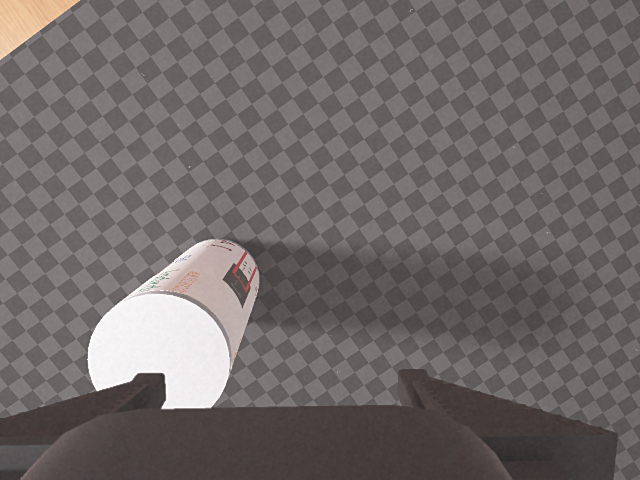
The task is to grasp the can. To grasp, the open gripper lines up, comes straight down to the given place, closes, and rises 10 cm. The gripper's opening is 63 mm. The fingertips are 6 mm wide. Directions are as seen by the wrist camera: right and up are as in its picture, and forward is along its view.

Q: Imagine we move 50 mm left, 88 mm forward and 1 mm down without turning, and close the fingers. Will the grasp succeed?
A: Yes.

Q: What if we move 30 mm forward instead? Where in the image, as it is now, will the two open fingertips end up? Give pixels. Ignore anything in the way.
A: (194, 359) and (383, 357)

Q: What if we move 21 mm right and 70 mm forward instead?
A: (268, 336) and (421, 335)

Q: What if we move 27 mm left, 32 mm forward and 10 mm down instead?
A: (116, 388) and (304, 386)

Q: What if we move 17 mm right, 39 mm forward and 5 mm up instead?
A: (249, 338) and (428, 336)
